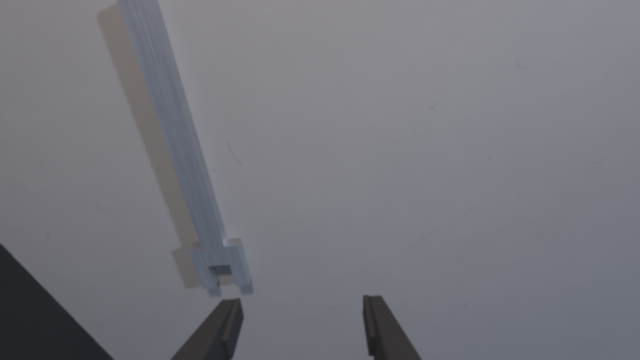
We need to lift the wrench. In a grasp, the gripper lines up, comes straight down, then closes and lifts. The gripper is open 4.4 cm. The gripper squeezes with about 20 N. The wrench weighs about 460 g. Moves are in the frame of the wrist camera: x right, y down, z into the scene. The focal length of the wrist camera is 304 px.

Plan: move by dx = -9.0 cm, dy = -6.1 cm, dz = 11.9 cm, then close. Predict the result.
It's held firmly, and lifts cleanly.

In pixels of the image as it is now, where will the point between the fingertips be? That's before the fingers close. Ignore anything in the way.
(193, 160)

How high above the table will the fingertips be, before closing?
0.7 cm
